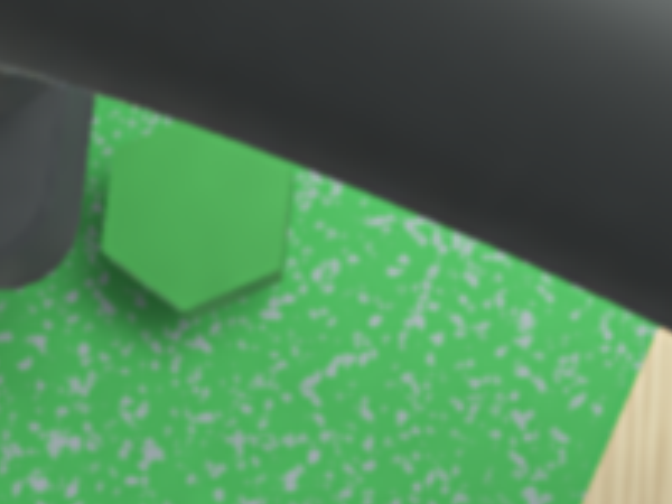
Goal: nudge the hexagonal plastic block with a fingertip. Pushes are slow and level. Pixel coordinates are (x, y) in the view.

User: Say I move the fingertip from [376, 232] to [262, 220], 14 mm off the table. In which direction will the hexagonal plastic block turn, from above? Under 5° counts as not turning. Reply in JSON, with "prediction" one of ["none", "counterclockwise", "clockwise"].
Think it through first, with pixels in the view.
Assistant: In the view, it goes mostly left.
The center of mass is at [200, 215].
The push's line passes through the center of mass.
Pushing left, through the center of mass, slides it with almost no turn.
Answer: {"prediction": "none"}
